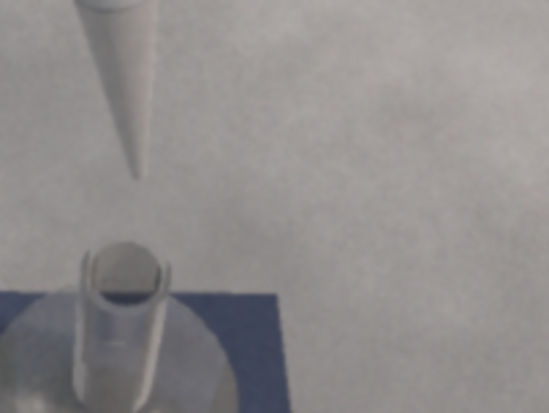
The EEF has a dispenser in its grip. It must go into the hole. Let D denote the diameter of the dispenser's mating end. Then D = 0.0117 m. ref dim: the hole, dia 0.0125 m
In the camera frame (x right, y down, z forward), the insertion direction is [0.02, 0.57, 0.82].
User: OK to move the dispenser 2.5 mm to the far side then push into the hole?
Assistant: No. That move goes the wrong way. Swing the dispenser's upper end 8° right, pivoting on its tip. Shift the dispenser 2.5 mm to the near side. Then slide it straight in.
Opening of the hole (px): (125, 273)
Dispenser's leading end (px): (138, 174)
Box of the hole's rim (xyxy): [90, 242, 161, 306]
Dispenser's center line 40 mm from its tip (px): (118, 14)
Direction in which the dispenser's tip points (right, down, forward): [0.16, 0.58, 0.80]
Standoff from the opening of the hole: 29.2 mm
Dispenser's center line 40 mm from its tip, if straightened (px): (159, 15)
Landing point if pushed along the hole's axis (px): (127, 260)
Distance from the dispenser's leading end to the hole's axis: 2.5 mm
